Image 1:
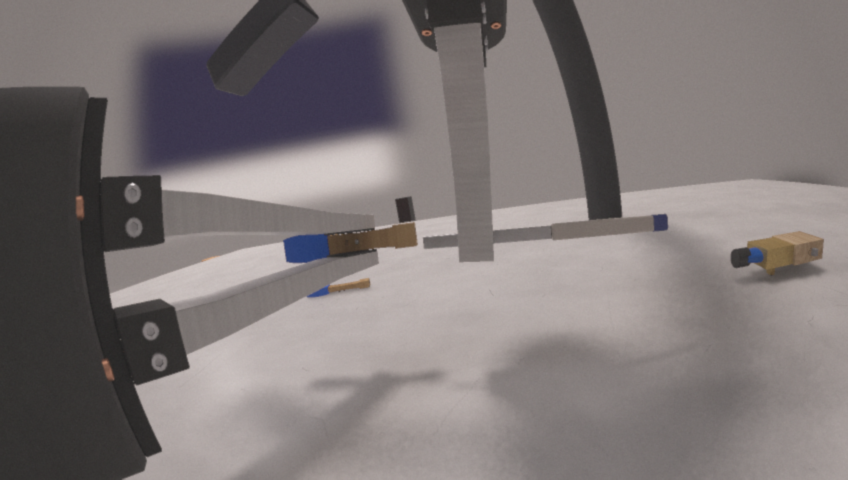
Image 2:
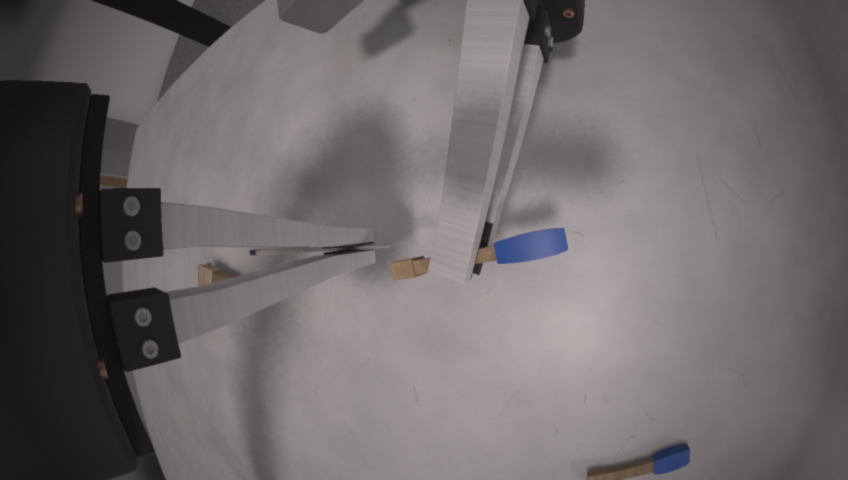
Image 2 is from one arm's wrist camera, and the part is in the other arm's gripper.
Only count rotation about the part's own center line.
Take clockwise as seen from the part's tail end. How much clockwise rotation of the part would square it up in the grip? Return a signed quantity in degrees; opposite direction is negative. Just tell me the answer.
0.1
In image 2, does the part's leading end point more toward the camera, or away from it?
Away
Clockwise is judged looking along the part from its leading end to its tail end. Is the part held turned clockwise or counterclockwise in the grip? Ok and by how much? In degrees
Clockwise, 0.1 degrees
